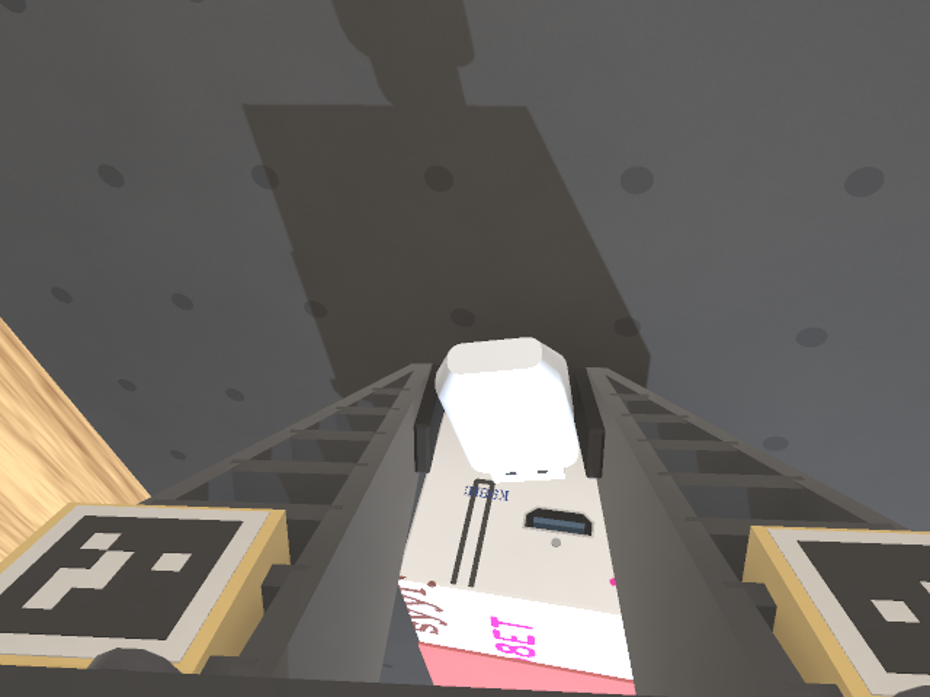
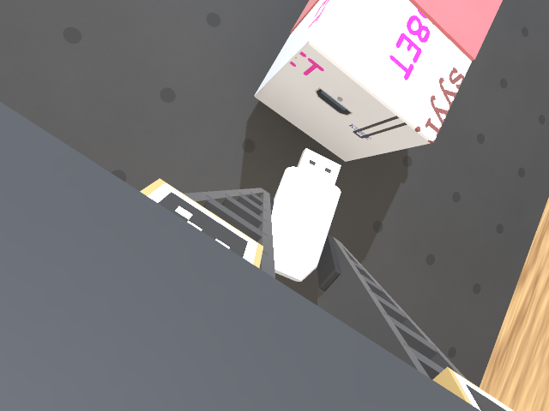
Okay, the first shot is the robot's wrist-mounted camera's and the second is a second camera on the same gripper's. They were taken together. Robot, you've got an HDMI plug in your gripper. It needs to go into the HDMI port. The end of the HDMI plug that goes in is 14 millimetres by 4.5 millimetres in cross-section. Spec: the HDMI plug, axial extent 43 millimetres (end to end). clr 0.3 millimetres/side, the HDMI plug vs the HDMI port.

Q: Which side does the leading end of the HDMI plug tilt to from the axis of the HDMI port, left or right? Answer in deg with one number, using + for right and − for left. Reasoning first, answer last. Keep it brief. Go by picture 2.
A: Leading end at (321, 158)
30 mm back along its center line: (293, 235)
If it were straight, that would be at (281, 233)
The difference has a component of 11.2 px right
At about 3.02 px/mm, that's 11.2 / 3.02 = 3.7 mm
Its back end leans asin(3.7 / 30) = 7° that way, so its leading end points left
Answer: -7
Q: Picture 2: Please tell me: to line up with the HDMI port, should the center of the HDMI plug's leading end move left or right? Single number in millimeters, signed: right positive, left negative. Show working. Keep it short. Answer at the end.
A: Leading end at (321, 158), HDMI port at (332, 102)
Gap along the axis ≈ 20.4 mm
Pushed straight in, it lands at (346, 111)
Its miss has a component of 16.1 px right
Scale that way ≈ 2.76 px/mm
Offset = 16.1 / 2.76 = 5.8 mm
Answer: -5.8
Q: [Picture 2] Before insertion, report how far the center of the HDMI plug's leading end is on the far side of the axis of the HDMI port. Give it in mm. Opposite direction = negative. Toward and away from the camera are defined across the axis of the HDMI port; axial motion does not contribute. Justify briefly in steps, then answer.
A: Picture 2: leading end at (321, 158), HDMI port at (332, 102)
Picture 1: leading end at (529, 470), HDMI port at (558, 521)
Let g be the gap along the axis, d the offset away from picture 2's camera, and s the offset to the right in picture 2
s ≈ 5.8 mm
In picture 2 it looks 18.2 mm out along the axis: 0.88 g + 0.48 d - 0.01 s = 18.2
In picture 1 it looks 9.6 mm out along the axis: 0.49 g + 0.85 d - 0.2 s = 9.6
Solving: g = 20.2 mm, d = 1.0 mm
Answer: 1.0
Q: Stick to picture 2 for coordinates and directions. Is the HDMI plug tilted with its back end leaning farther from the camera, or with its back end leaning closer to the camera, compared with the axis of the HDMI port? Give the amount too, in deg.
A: Closer, 9 degrees
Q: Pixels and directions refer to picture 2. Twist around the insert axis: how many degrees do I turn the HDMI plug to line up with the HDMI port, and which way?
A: 9°, clockwise
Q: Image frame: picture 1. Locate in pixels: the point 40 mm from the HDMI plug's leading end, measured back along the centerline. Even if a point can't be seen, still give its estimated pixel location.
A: (497, 366)
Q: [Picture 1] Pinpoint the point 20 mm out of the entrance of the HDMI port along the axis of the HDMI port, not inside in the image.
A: (558, 470)
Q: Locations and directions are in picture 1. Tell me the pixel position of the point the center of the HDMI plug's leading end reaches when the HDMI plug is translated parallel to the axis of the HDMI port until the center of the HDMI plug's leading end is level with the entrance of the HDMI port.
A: (532, 522)
